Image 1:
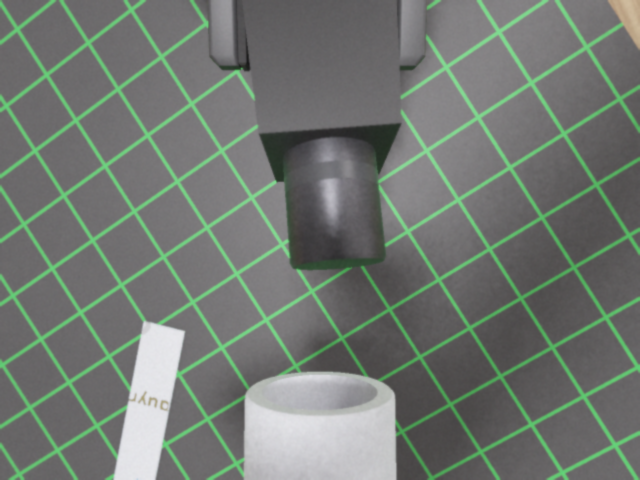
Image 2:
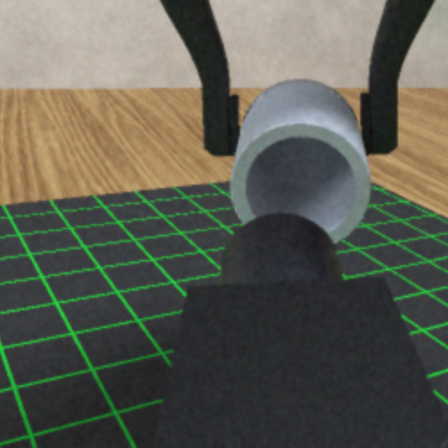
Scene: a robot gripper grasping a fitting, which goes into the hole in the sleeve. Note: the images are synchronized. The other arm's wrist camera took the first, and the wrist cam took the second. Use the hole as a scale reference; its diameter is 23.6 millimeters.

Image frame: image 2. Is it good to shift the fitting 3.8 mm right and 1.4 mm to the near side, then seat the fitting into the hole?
Not yet. Swing the fitting's back end 4.6° left and 4.8° to the near side, pivoting on its tip. Then make that move, and push it straight in.
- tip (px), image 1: (338, 264)
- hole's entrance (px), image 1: (320, 389)
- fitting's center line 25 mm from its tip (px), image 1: (328, 154)
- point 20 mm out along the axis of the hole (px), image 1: (320, 291)
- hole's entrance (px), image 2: (300, 188)
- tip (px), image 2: (279, 261)
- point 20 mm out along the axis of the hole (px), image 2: (301, 237)
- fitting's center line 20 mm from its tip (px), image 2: (286, 344)
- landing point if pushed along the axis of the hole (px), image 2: (282, 194)
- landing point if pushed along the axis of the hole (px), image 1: (338, 388)
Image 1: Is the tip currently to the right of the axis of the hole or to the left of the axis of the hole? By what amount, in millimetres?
3.9 mm right
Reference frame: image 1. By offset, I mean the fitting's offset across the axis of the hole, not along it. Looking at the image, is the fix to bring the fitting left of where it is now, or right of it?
The fix is to bring it left.
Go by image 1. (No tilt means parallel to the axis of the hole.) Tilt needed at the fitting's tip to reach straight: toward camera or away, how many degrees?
Away, 4.9°
